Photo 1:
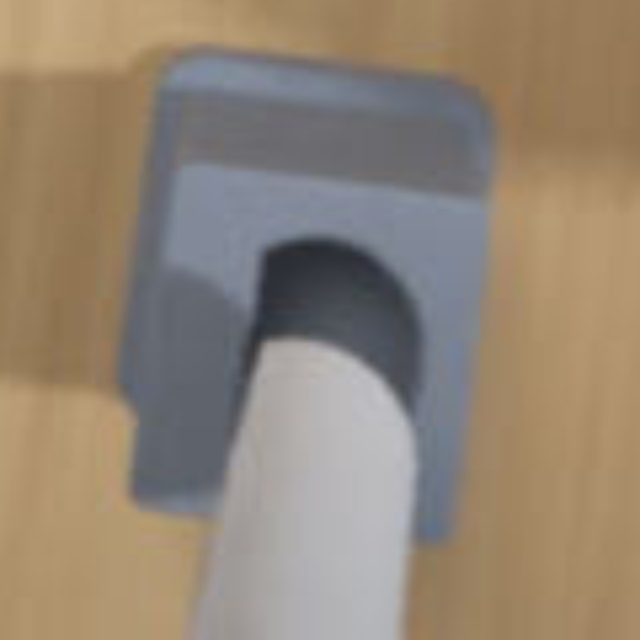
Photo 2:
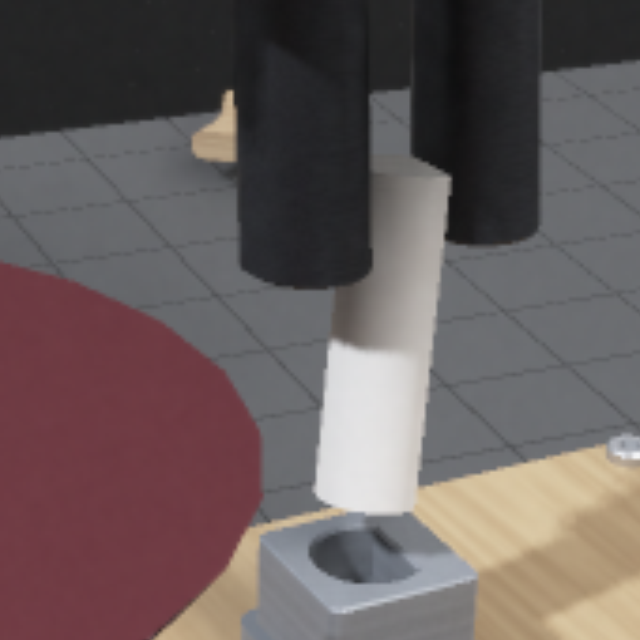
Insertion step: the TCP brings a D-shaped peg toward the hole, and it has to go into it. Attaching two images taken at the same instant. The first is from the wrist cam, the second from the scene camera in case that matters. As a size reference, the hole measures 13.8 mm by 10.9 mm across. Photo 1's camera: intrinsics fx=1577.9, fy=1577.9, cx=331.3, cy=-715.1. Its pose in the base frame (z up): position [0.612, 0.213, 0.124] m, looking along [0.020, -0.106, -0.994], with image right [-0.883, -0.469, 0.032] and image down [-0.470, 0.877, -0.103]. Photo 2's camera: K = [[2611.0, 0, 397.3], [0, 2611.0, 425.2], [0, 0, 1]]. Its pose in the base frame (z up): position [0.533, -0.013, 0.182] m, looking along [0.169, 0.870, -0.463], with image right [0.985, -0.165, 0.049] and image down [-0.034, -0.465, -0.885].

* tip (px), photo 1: (300, 453)
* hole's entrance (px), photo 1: (311, 356)
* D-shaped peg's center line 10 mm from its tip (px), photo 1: (272, 597)
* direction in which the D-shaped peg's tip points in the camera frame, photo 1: [0.13, -0.02, 0.99]
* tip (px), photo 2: (368, 496)
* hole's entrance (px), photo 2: (368, 553)
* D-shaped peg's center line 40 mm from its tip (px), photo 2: (402, 178)
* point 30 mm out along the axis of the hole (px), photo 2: (379, 336)
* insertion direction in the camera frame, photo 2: [-0.05, 0.88, 0.46]
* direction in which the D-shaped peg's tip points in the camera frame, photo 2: [-0.10, 0.95, 0.28]
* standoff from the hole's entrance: 7.3 mm
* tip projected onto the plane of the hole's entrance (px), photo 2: (366, 547)
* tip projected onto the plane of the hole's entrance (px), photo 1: (299, 380)
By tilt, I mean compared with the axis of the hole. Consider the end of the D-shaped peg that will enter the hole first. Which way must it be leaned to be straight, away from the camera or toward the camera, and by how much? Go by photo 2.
Away from the camera, 11°
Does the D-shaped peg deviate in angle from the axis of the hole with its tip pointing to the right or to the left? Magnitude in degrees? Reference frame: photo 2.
left, 3 degrees
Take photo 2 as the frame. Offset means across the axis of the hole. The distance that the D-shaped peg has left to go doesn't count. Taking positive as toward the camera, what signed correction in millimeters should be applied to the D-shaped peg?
+1.6 mm
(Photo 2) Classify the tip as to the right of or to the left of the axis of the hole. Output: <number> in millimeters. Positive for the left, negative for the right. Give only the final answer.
0.2
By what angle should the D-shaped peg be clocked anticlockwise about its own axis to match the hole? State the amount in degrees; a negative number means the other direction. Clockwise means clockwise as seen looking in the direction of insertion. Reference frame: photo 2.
8
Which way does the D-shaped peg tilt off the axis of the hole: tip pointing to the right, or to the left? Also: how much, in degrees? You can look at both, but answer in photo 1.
right, 9 degrees
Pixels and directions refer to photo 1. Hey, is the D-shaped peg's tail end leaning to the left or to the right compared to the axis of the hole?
left
